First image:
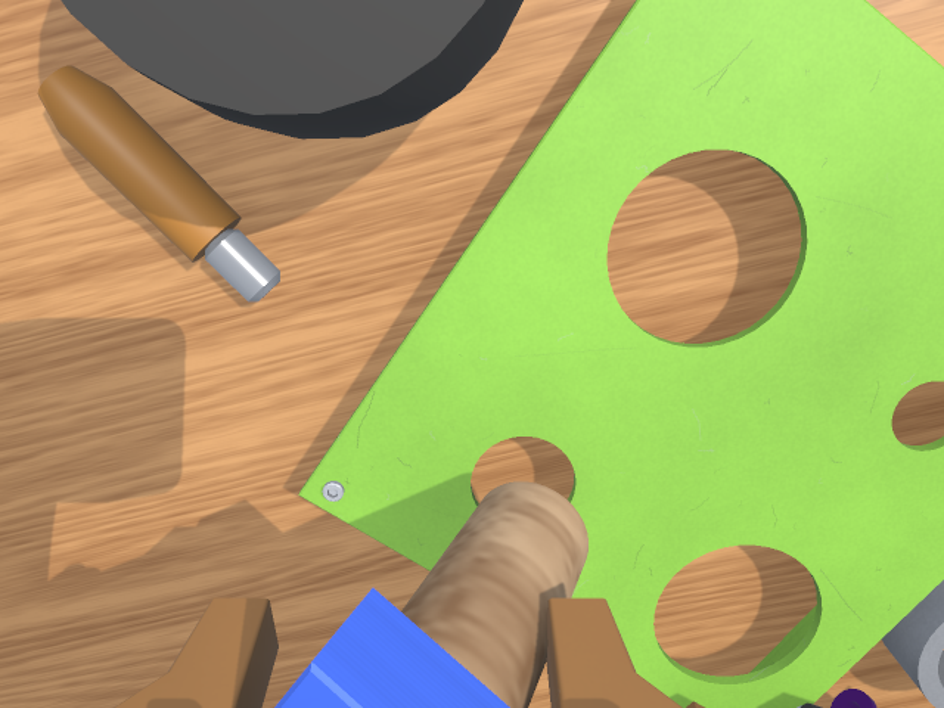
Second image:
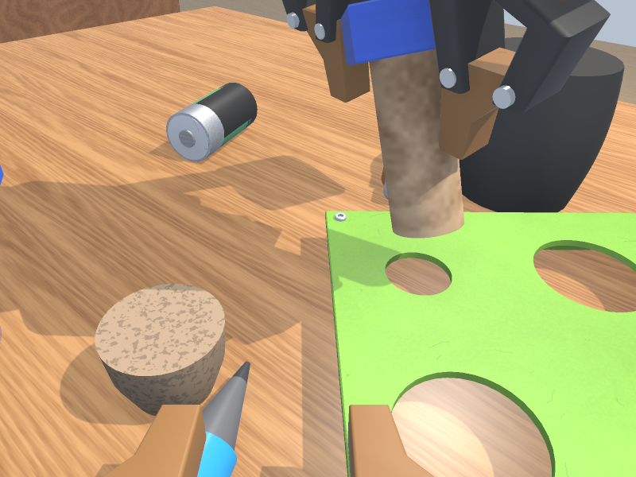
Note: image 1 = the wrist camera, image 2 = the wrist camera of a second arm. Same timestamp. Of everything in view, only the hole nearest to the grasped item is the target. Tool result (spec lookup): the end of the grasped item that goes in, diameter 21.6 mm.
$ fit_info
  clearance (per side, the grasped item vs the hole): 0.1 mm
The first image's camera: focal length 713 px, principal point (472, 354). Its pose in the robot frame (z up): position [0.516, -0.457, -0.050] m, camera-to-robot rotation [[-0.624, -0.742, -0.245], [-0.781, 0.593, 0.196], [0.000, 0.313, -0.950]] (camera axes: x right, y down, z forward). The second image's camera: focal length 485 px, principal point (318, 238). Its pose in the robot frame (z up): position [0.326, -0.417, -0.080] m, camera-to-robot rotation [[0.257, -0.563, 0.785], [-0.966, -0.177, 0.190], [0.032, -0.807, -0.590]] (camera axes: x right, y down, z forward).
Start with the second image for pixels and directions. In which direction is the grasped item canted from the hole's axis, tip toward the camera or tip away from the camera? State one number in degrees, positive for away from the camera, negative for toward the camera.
-13
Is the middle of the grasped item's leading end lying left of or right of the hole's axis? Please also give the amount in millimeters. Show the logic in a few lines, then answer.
Tip at (427, 225), hole at (418, 272)
Gap along the axis ≈ 19.0 mm
Pushed straight in, it lands at (418, 272)
Its miss has a component of 0.1 px left
Scale that way ≈ 3.11 px/mm
Offset = 0.1 / 3.11 = 0.0 mm
Final answer: 0.0 mm
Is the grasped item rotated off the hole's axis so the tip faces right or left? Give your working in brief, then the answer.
Tip at (427, 225)
50 mm back along its center line: (408, 53)
If it were straight, that would be at (461, 57)
The difference has a component of 55.5 px left
At about 3.92 px/mm, that's 55.5 / 3.92 = 14.2 mm
Its rear end leans asin(14.2 / 50) = 16° that way, so its tip points right
Final answer: right
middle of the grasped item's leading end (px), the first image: (530, 535)
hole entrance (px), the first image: (523, 484)
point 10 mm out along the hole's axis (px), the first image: (526, 509)
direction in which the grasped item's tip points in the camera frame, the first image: [0.36, -0.29, 0.89]
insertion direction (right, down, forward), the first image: [0.00, -0.31, 0.95]
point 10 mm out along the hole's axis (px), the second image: (423, 248)
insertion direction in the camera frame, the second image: [-0.03, 0.81, 0.59]
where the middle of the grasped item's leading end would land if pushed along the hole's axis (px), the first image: (523, 484)
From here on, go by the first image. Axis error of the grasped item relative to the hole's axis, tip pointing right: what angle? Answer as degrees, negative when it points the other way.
21
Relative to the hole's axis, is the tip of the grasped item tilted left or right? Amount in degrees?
right, 21°
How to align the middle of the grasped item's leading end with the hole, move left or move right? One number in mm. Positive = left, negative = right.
0.0
